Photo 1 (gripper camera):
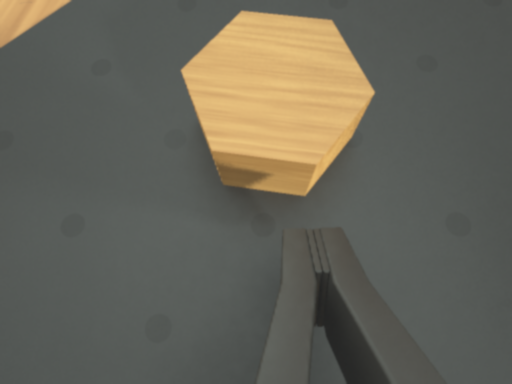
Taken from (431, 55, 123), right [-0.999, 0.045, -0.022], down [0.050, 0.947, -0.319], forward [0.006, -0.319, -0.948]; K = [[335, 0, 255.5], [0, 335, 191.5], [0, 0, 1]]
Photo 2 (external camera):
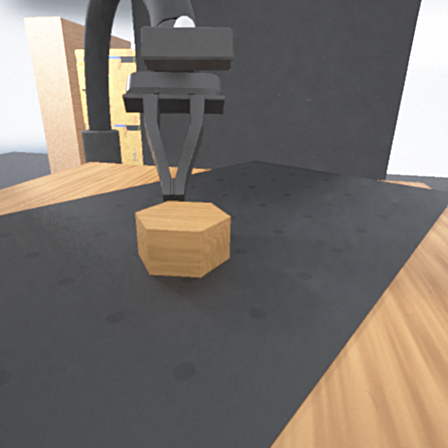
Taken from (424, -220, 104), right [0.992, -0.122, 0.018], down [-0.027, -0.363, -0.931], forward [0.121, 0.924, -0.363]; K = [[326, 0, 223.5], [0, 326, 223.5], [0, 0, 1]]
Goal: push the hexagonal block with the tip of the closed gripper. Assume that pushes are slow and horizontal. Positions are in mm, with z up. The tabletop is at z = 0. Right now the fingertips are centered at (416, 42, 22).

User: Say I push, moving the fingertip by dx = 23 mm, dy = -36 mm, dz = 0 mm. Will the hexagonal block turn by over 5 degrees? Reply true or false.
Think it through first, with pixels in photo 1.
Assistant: The push goes from (310, 256) to (231, 151).
In photo 1, it goes mostly up.
The center of mass is at (274, 106). Projected to the push's height, it's at (275, 96).
The push's line passes left of the center of mass.
Pushing up, left of the center of mass, turns it clockwise.
Answer: true
